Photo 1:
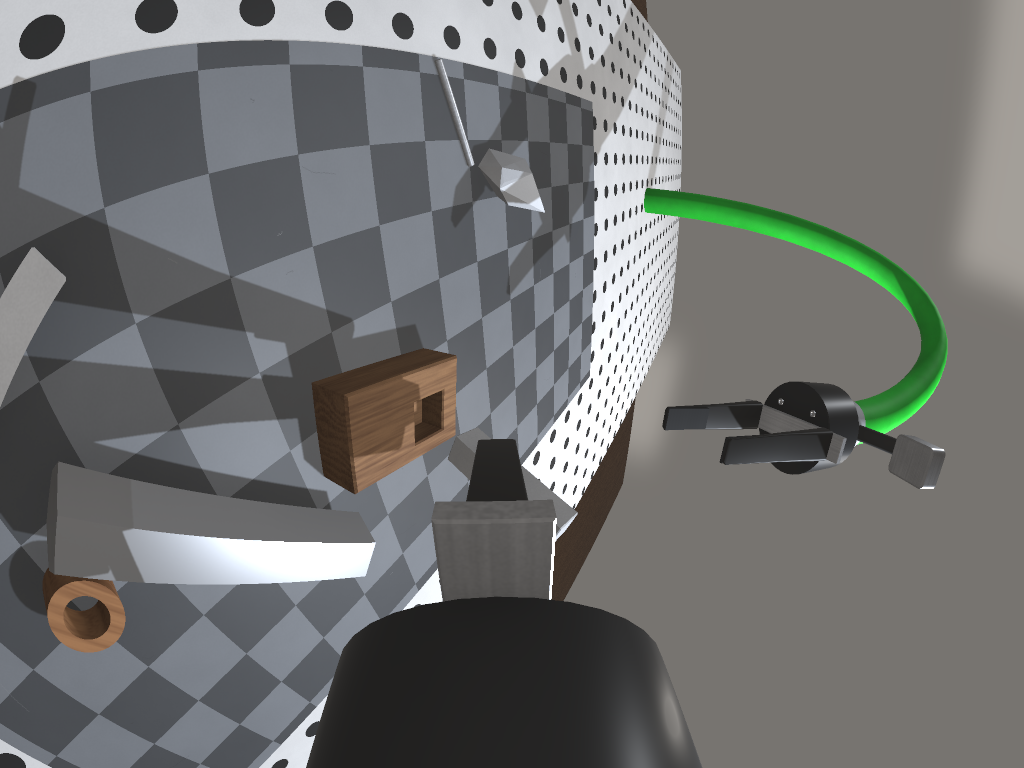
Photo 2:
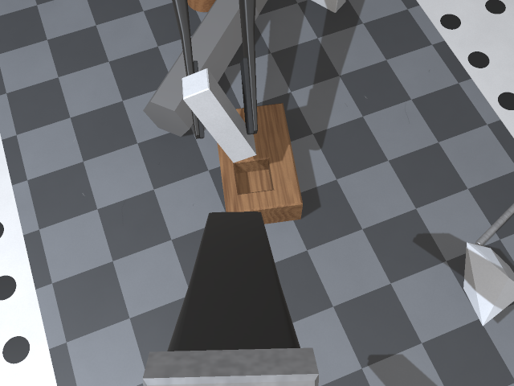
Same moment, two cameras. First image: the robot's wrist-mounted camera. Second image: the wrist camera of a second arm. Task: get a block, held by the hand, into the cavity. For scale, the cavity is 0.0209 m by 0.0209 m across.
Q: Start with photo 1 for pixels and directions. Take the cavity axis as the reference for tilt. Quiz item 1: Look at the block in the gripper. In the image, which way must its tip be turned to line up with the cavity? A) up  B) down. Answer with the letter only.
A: B
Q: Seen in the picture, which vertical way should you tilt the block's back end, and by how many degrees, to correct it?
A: Up, 21°
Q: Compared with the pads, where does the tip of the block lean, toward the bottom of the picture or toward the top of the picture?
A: Up
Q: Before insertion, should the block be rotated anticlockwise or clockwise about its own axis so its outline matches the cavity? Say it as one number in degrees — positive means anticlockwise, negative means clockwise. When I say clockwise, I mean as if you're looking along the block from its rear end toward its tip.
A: 0
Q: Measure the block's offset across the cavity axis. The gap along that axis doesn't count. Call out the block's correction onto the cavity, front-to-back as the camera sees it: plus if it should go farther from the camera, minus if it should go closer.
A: +2 mm
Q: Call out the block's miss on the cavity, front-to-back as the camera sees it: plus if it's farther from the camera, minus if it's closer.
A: -2 mm
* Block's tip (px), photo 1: [461, 442]
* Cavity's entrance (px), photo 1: [429, 416]
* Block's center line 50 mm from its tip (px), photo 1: [545, 516]
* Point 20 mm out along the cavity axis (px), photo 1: [463, 427]
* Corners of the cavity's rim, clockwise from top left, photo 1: [415, 403], [443, 390], [443, 429], [416, 443]
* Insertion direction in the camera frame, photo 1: [-0.87, -0.22, 0.44]
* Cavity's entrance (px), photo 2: [253, 175]
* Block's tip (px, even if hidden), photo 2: [244, 149]
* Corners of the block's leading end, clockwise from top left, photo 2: [232, 144], [253, 136], [255, 155], [234, 162]
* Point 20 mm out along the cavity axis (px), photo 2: [253, 158]
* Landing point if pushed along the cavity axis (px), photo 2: [245, 169]
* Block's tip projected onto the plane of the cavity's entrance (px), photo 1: [423, 428]
